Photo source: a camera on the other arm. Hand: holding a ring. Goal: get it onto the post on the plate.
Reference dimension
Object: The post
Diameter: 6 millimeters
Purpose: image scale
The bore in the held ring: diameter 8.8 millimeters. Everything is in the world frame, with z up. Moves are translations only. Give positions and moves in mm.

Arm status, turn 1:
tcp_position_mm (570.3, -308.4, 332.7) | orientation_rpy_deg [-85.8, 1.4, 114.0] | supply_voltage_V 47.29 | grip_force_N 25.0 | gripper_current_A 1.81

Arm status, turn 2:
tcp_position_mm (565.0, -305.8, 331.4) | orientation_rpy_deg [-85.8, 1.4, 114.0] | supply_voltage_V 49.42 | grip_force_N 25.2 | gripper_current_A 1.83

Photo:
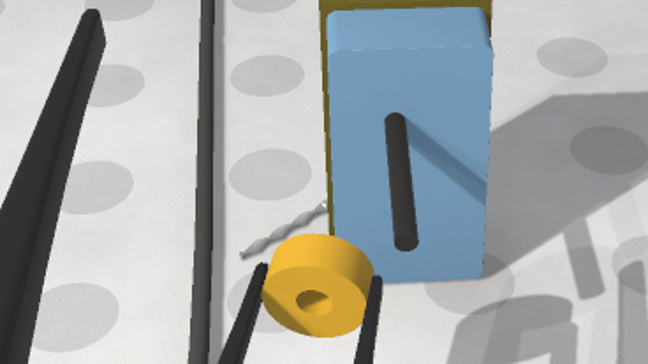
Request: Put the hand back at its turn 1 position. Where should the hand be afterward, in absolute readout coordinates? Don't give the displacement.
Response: (570.3, -308.4, 332.7)
